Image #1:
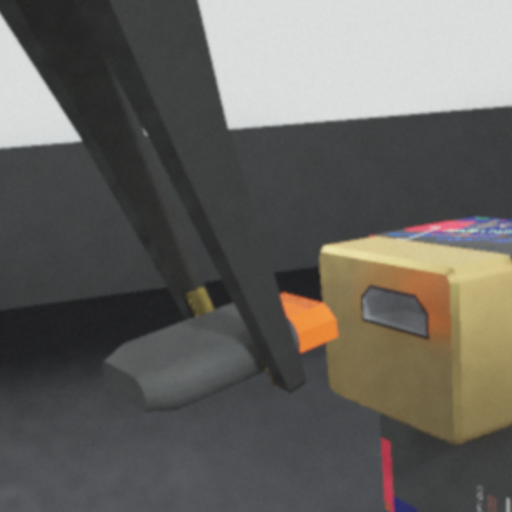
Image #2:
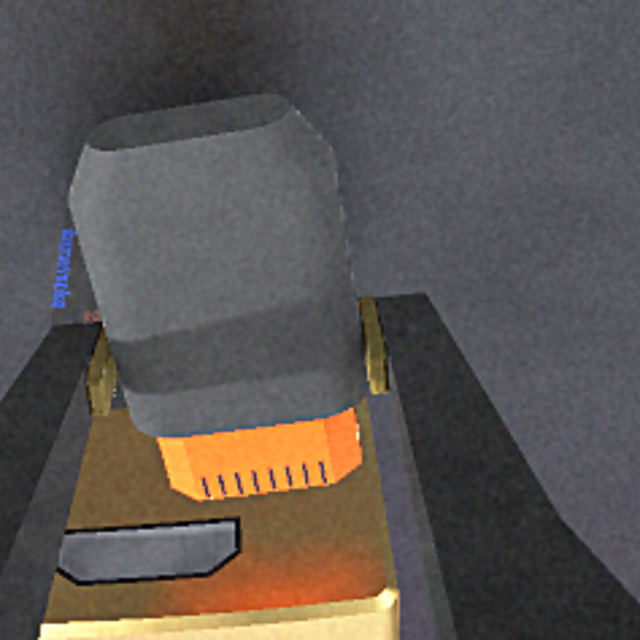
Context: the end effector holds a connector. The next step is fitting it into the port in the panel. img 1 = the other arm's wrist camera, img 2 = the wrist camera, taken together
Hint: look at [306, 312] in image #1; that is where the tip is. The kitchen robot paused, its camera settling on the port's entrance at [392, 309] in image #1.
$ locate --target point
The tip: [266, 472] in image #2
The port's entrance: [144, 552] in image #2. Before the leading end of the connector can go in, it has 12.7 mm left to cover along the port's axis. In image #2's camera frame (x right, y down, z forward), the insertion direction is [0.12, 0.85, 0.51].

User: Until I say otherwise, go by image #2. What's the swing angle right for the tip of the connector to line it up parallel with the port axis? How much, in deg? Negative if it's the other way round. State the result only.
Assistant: -3
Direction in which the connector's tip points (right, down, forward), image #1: [0.78, -0.37, 0.50]
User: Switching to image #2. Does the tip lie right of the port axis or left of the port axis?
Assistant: Right
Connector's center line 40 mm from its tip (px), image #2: [201, 185]
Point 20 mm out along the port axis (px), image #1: [318, 327]
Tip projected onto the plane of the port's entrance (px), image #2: [275, 536]
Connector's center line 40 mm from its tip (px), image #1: [155, 373]
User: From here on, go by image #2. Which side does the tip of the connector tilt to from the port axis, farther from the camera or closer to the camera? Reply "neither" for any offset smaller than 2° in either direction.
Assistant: Closer
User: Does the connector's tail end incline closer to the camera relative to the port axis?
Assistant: No
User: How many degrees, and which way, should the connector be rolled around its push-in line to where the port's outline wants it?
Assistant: 2° counterclockwise.
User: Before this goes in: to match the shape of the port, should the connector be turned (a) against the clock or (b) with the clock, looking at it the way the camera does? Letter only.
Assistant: a
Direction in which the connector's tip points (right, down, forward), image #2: [0.19, 0.90, 0.40]
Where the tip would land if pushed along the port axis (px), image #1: [351, 302]
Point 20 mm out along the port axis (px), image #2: [116, 451]
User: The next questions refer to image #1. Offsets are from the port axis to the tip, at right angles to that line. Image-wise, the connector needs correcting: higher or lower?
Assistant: Lower
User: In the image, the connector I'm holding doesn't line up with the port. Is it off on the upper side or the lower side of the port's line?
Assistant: upper
